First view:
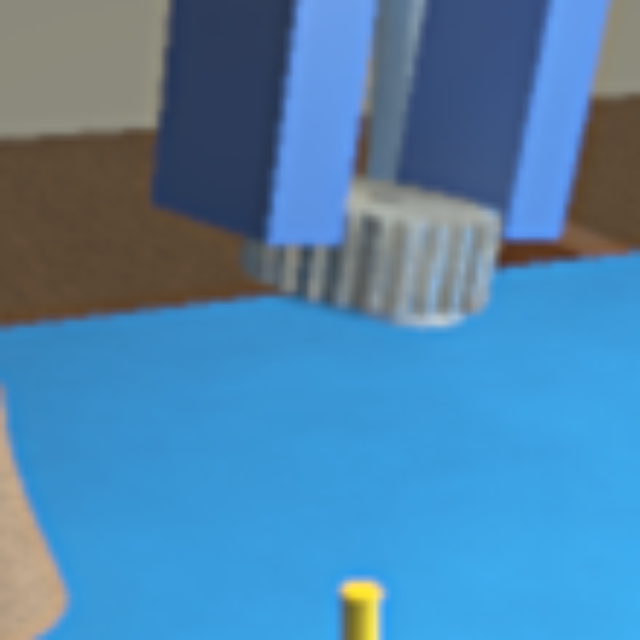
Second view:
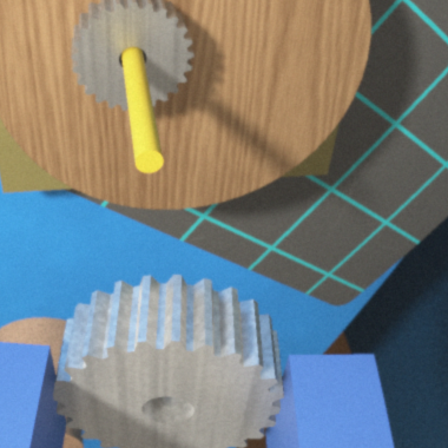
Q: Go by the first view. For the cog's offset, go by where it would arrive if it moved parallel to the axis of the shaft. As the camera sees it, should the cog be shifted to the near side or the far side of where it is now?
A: the near side
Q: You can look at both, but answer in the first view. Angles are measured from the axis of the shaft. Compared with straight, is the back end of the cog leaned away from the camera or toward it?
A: Away from the camera
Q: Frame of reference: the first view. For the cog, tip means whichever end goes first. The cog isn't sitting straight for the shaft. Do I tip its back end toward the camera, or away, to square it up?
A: Toward
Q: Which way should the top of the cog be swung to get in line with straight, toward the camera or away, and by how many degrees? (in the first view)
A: Toward the camera, 5.2°
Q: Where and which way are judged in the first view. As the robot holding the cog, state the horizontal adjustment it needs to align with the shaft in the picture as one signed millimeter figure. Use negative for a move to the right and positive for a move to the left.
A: -1.2 mm
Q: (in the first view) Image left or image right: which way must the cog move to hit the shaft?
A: Image right
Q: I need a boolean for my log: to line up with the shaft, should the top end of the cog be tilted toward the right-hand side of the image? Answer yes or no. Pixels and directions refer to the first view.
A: no
